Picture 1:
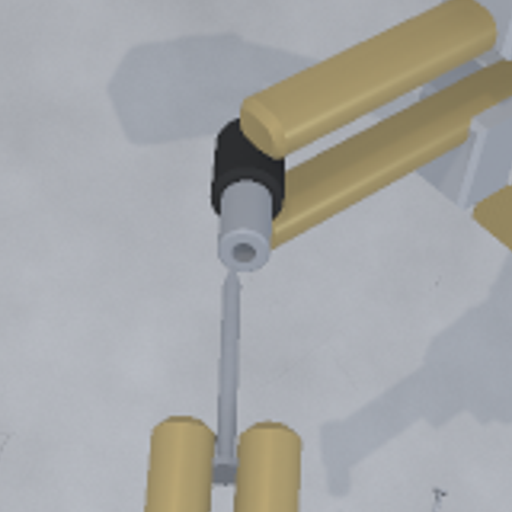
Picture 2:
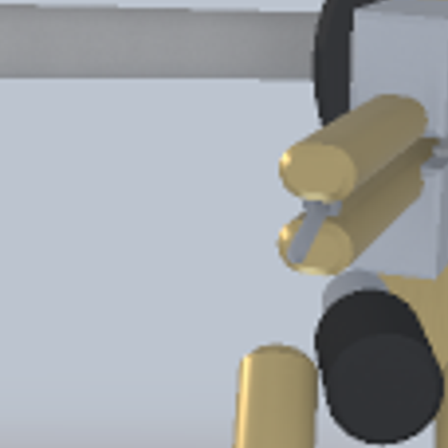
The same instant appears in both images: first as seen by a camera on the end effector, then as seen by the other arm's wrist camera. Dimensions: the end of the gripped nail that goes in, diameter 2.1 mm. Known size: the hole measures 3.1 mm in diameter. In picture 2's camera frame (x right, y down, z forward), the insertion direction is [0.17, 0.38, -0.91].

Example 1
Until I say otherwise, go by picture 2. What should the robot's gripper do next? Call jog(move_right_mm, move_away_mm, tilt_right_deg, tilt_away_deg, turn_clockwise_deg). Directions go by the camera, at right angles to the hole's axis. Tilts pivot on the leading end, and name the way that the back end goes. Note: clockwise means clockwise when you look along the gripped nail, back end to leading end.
jog(5.1, 2.7, -10, -5, 0)
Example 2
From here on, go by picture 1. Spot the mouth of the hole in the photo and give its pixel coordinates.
(243, 253)
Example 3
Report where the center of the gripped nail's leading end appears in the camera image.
(232, 264)
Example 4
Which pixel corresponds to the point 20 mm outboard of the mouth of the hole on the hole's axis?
(236, 363)
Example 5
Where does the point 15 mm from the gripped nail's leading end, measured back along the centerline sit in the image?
(228, 370)
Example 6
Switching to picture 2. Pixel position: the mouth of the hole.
(356, 302)
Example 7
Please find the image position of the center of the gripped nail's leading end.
(292, 261)
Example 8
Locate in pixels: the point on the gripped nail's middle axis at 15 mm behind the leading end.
(309, 228)
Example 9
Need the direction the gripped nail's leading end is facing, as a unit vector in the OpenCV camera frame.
[-0.02, 0.35, -0.94]
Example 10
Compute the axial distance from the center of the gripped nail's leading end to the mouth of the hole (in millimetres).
9 mm
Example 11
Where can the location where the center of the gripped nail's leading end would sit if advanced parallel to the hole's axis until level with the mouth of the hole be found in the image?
(298, 289)
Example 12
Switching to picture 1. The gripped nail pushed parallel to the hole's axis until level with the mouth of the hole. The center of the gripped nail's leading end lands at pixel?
(236, 215)
